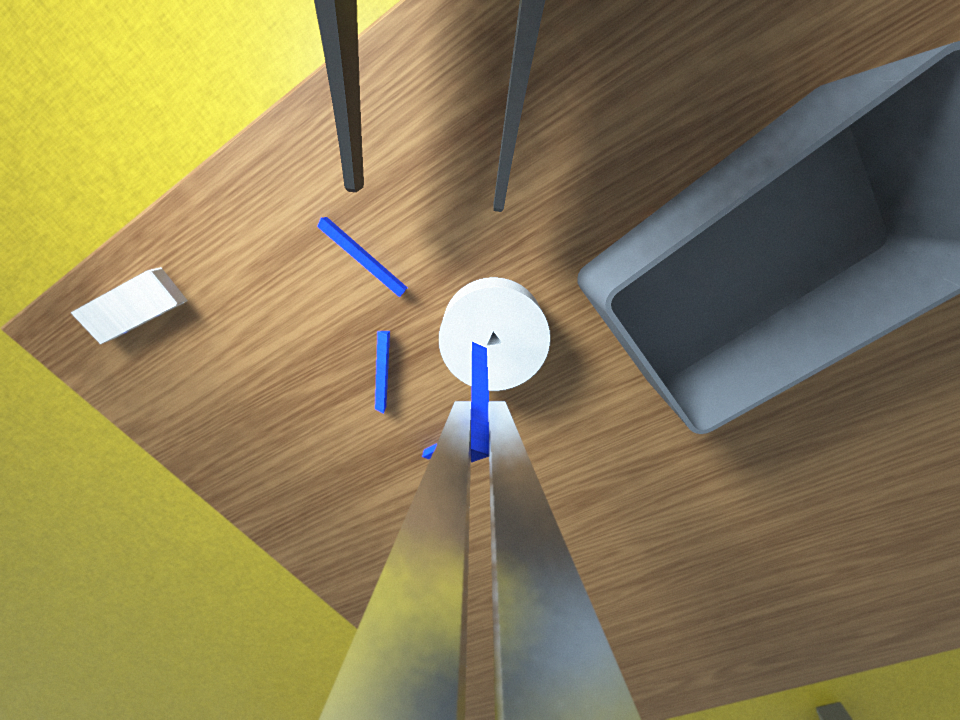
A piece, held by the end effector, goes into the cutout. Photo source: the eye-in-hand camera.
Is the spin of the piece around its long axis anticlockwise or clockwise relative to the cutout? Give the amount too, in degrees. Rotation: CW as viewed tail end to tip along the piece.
24° anticlockwise

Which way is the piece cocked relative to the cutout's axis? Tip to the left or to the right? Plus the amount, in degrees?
1° left

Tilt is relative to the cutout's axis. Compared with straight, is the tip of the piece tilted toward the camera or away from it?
The tip is tilted 16° toward the camera.

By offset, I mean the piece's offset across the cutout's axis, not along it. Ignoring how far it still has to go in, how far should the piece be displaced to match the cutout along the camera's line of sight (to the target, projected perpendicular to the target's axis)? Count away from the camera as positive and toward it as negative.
+11.7 mm

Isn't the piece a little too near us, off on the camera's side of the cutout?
Yes
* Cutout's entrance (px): [494, 340]
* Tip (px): [476, 347]
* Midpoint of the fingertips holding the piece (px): [480, 411]
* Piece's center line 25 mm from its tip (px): [477, 388]
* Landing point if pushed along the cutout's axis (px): [478, 320]
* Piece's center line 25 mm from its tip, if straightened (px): [475, 373]
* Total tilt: 16°
